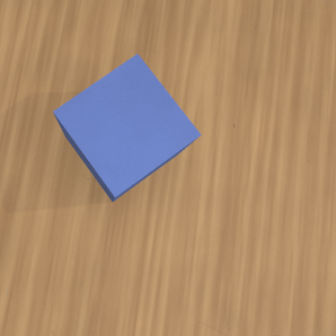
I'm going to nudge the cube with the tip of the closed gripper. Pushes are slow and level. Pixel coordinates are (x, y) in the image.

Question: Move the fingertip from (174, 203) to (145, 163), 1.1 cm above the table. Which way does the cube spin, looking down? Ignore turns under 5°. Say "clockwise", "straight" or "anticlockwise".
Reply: straight
